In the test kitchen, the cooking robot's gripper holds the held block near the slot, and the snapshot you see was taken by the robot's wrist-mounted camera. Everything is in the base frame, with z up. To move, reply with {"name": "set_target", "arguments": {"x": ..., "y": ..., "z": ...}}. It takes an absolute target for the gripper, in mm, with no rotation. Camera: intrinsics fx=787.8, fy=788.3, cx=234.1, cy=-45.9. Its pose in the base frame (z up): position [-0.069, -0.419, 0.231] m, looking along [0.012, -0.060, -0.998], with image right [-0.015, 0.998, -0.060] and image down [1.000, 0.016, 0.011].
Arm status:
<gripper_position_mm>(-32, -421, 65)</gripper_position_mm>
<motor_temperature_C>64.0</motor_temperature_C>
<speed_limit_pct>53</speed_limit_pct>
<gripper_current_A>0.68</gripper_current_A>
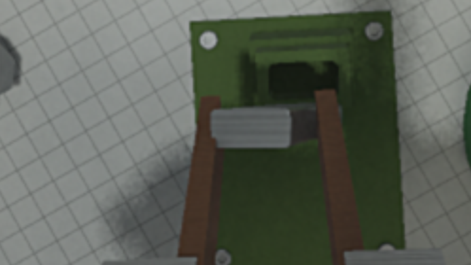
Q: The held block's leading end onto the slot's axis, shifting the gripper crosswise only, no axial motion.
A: {"name": "set_target", "arguments": {"x": -41, "y": -423, "z": 65}}
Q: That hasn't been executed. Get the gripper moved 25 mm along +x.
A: {"name": "set_target", "arguments": {"x": -7, "y": -421, "z": 65}}
